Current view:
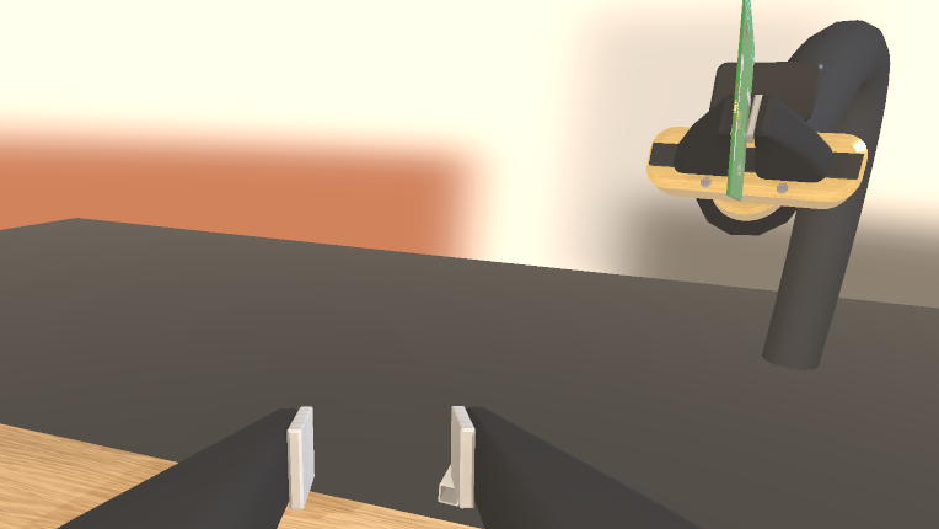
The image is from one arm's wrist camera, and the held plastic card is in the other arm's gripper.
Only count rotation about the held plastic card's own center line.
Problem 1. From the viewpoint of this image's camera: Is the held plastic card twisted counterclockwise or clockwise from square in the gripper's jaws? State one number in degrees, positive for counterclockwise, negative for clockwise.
7
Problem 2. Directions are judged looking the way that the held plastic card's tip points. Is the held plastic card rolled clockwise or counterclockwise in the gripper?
clockwise
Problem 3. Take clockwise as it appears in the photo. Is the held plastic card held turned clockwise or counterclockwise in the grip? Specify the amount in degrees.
counterclockwise, 7°
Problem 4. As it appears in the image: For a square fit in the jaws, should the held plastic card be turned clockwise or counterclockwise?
clockwise
